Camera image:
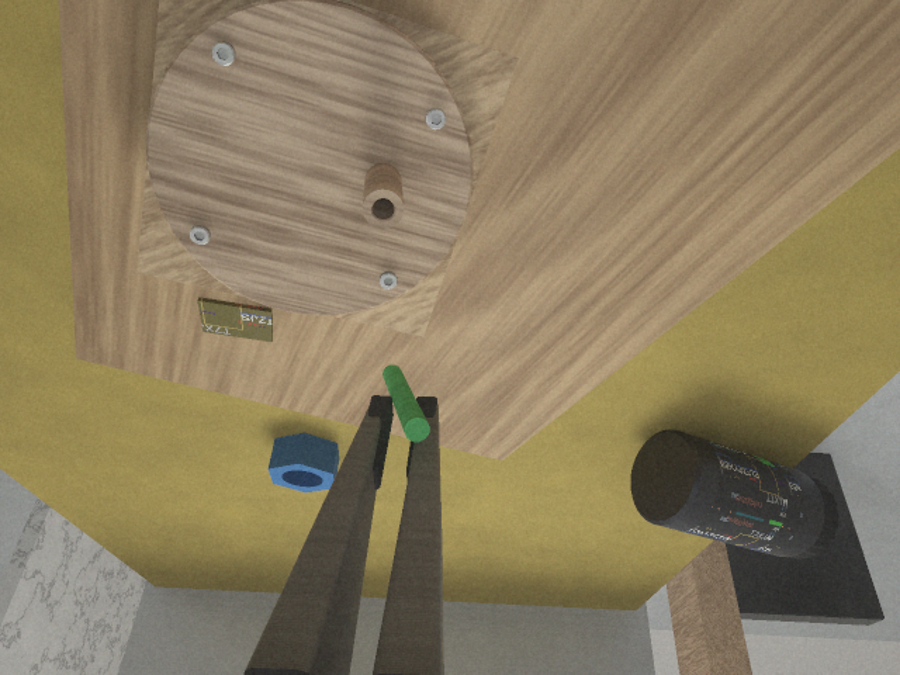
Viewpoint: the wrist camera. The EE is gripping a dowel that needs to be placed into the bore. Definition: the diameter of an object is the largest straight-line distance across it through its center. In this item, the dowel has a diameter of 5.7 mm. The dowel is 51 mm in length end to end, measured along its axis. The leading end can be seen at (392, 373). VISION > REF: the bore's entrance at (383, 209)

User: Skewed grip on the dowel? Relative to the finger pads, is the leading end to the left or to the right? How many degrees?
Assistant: left, 14 deg
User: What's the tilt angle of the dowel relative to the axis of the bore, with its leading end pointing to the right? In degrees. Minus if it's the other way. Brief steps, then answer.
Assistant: Leading end at (392, 373)
50 mm back along its center line: (416, 428)
If it were straight, that would be at (394, 494)
The difference has a component of 22.2 px to the right
At about 4.38 px/mm, that's 22.2 / 4.38 = 5.1 mm
Its back end leans asin(5.1 / 50) = 6° that way, so its leading end points to the left
=> -6
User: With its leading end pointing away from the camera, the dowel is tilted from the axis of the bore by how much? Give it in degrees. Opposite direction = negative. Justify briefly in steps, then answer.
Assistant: Leading end at (392, 373)
50 mm back along its center line: (416, 428)
If it were straight, that would be at (394, 494)
The difference has a component of 55.7 px nearer to the camera
At about 3.29 px/mm, that's 55.7 / 3.29 = 16.9 mm
Its back end leans asin(16.9 / 50) = 20° that way, so its leading end points further from the camera
=> 20
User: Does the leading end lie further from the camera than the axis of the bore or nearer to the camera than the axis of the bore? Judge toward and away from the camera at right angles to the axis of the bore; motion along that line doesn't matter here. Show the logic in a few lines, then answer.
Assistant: Leading end at (392, 373), bore at (383, 209)
Gap along the axis ≈ 8.2 mm
Pushed straight in, it lands at (391, 358)
Its miss has a component of 148.5 px further from the camera
Scale that way ≈ 3.07 px/mm
Offset = 148.5 / 3.07 = 48.4 mm
=> further
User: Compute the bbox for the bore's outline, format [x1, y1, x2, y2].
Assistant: [372, 198, 394, 219]
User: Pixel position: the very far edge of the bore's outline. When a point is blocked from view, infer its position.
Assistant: (383, 220)
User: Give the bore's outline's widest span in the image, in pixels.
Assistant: 22 px
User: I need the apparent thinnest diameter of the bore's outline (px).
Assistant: 21 px
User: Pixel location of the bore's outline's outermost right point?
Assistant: (394, 209)
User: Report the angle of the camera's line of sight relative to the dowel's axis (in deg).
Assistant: 16 deg
